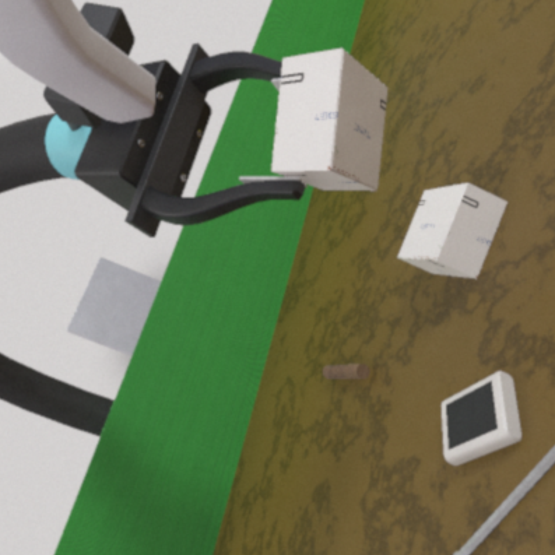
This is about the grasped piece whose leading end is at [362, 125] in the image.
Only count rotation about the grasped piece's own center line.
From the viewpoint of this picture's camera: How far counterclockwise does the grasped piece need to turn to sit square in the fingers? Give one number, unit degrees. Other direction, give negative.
-19

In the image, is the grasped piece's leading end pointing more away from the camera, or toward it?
toward

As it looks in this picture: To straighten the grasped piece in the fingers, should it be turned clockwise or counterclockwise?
clockwise

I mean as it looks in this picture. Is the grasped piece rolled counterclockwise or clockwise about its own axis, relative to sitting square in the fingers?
counterclockwise

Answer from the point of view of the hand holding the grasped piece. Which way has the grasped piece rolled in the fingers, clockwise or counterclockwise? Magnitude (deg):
clockwise, 19°
